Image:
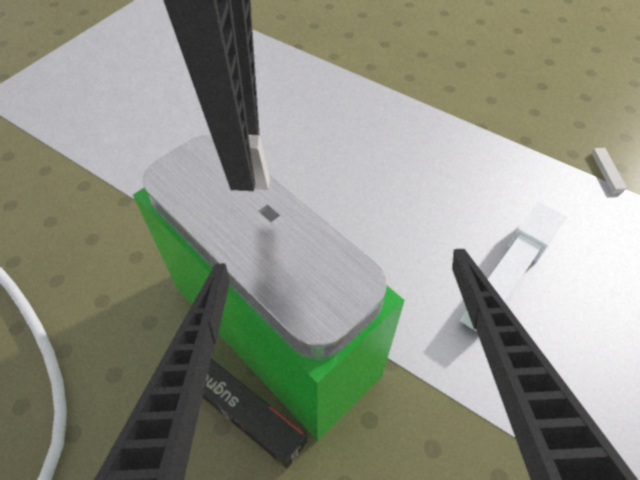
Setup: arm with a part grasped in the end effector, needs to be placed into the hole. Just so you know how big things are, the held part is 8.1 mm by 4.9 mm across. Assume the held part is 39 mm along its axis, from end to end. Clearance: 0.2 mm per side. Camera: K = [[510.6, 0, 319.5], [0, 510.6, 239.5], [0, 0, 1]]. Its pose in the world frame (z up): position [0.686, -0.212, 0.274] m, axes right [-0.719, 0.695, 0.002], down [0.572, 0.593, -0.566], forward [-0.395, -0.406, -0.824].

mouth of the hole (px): (269, 213)
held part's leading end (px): (259, 183)
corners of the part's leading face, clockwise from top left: (249, 177), (269, 178), (268, 190), (248, 189)
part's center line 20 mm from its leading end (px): (253, 164)
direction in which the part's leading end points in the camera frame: [-0.01, 0.24, 0.97]
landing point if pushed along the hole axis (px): (262, 209)
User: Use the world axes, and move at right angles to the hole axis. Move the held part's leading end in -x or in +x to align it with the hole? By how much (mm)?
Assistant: -x, 0.4 mm
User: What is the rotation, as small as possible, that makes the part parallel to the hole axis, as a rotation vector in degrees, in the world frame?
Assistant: [15, -14, 0]
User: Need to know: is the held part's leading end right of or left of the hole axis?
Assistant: left
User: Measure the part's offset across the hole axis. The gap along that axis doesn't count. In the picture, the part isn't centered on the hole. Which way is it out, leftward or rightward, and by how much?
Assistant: Leftward, 2.4 mm
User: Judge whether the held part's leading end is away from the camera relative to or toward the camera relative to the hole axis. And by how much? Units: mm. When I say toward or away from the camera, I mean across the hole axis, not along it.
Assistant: away, 2.7 mm
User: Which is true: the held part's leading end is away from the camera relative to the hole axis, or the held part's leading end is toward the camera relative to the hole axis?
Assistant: away
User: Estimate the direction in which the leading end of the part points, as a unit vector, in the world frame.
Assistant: [-0.24, -0.26, -0.94]
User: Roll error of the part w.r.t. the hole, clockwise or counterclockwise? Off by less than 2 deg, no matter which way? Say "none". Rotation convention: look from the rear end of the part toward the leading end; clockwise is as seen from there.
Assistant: counterclockwise
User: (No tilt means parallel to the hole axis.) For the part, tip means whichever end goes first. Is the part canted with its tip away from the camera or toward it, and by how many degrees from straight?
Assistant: Tip away from the camera, 20°
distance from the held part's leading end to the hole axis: 3.6 mm
